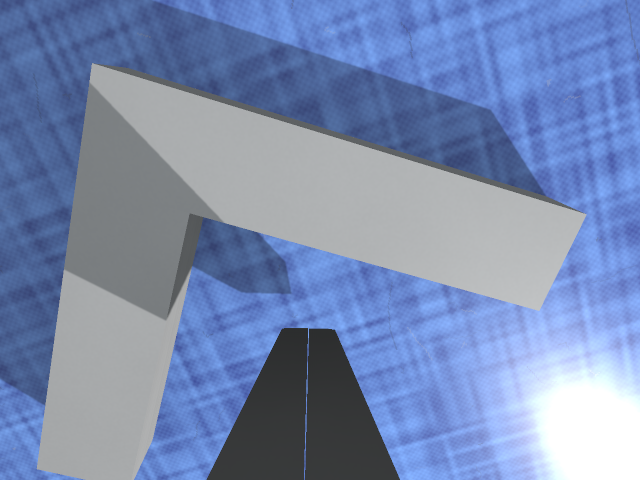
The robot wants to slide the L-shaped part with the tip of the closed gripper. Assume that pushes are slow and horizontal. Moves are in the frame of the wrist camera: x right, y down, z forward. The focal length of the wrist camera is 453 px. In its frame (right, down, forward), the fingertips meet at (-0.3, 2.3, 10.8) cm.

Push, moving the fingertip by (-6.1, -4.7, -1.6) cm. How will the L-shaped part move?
It slides, and turns clockwise by about 20° (seen from above).
